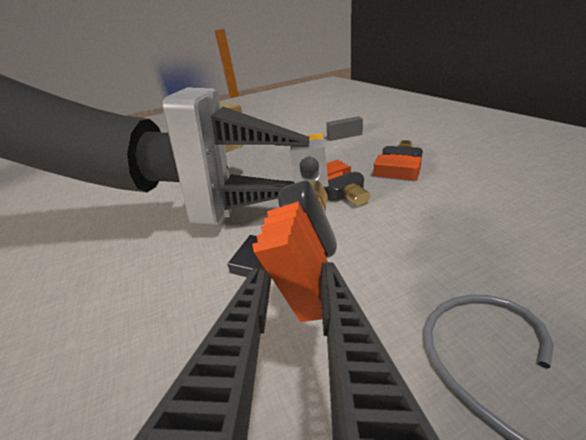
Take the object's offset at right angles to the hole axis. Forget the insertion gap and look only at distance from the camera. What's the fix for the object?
Move it away from the camera.

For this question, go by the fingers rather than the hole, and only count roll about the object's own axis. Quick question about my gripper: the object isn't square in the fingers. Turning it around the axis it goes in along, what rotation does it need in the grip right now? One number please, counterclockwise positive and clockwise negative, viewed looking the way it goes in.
-26°

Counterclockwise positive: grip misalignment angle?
+26°

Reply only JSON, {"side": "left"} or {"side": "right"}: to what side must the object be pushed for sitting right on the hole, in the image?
{"side": "left"}

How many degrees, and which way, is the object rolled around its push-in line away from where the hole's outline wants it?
16° counterclockwise.

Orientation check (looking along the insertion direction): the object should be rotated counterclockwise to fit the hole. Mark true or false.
False

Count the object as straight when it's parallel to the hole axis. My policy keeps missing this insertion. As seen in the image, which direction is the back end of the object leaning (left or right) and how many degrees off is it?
Left, 8 degrees

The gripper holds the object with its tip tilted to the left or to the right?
The tip is tilted to the right.

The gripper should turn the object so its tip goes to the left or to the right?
So the tip goes to the left.
